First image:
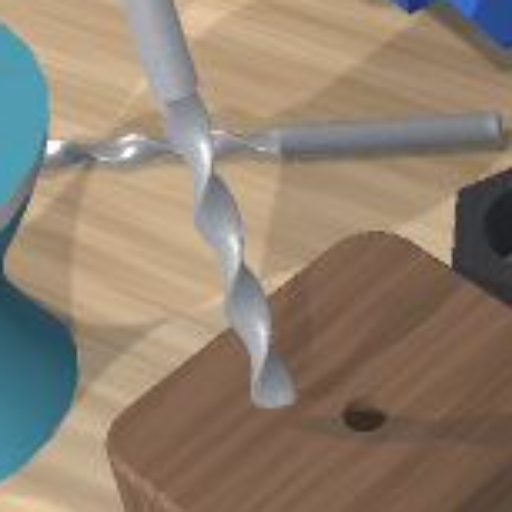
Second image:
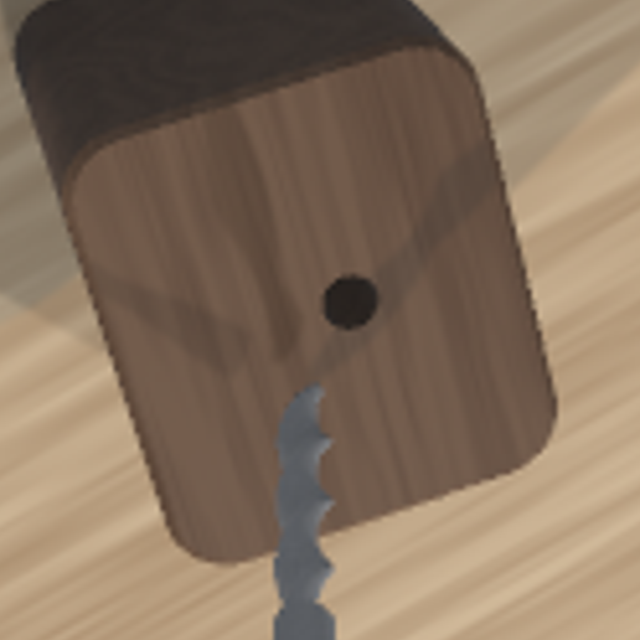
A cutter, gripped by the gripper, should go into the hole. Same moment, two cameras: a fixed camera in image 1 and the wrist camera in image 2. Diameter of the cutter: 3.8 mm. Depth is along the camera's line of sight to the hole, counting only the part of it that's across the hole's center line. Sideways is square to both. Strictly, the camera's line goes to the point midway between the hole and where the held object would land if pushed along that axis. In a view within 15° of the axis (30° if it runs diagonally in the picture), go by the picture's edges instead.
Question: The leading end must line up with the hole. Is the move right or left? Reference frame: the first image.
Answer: Right
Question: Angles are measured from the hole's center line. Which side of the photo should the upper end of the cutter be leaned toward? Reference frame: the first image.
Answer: The right.
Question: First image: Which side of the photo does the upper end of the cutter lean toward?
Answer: The left.
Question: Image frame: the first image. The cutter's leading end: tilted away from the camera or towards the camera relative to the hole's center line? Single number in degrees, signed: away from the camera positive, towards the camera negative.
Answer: -11
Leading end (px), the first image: (275, 400)
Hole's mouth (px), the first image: (366, 413)
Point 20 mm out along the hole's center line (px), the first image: (336, 259)
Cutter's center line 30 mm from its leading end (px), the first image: (186, 122)
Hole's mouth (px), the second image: (350, 302)
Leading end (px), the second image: (304, 403)
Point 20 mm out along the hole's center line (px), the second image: (415, 410)
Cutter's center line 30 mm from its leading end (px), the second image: (304, 601)
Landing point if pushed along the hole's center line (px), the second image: (297, 390)
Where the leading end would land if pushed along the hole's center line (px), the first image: (279, 419)
